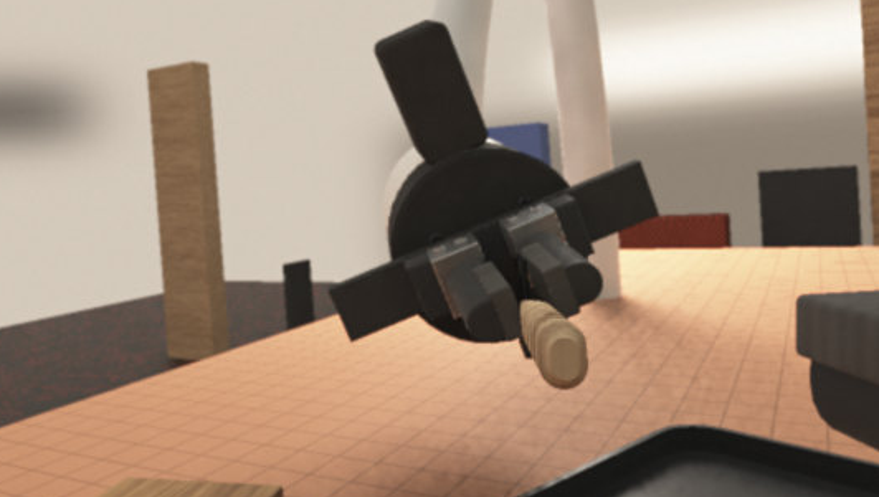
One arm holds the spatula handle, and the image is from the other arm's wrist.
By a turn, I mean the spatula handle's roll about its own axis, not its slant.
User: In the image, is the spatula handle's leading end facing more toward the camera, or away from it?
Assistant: toward

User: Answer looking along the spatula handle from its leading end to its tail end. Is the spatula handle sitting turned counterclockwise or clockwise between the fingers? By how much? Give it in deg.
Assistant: 19° clockwise

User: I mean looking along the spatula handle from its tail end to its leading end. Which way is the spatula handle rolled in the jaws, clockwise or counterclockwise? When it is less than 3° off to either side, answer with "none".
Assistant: counterclockwise
